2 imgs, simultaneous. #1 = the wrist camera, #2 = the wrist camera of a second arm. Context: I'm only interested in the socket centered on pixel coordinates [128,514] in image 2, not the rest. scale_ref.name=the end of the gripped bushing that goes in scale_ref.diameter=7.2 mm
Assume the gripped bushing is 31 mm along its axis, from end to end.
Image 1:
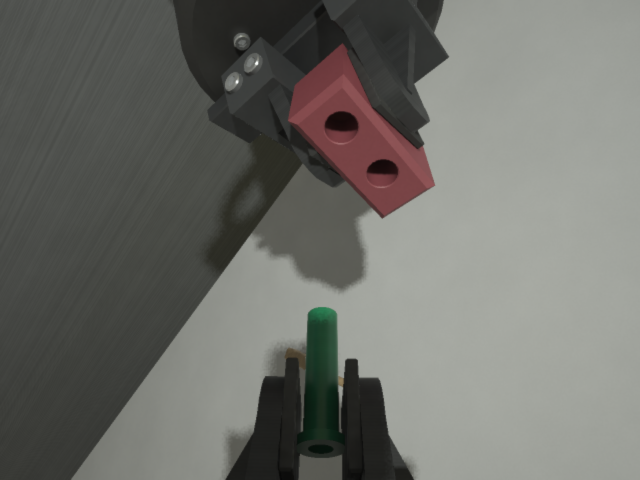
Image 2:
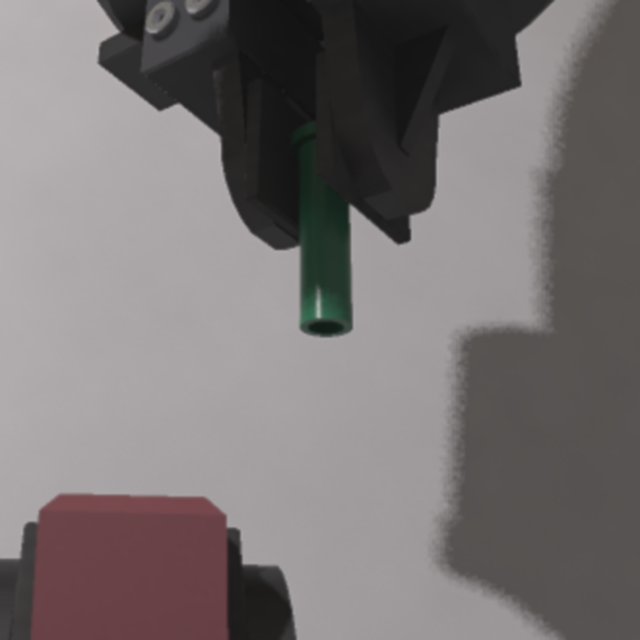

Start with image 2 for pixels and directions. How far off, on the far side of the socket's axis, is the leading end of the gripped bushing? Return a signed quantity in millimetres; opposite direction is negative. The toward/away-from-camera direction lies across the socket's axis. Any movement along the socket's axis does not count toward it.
11.5

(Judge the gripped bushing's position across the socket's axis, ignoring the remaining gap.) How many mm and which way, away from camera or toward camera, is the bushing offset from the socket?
11.5 mm away from the camera.

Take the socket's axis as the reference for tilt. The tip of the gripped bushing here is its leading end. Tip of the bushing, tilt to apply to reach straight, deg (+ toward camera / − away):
-5°

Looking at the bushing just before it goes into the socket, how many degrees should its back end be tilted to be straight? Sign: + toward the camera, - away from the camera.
+5°

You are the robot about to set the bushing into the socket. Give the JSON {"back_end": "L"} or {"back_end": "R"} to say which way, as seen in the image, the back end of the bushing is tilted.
{"back_end": "R"}

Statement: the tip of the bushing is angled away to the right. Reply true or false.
false
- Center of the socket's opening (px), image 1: (382,173)
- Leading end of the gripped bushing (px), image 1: (322,315)
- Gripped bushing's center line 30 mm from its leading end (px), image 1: (320,445)
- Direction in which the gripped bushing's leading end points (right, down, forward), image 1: [0.01, -0.71, 0.70]
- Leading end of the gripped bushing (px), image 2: (325,327)
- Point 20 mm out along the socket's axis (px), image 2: (132,349)
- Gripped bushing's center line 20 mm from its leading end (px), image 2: (324,200)
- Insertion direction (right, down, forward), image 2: [-0.02, 0.95, -0.32]
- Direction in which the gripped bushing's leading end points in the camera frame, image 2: [-0.08, 0.91, -0.40]
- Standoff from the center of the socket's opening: 26.0 mm
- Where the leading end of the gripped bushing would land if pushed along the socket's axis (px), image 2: (335,525)
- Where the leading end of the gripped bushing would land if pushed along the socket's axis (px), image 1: (324,245)
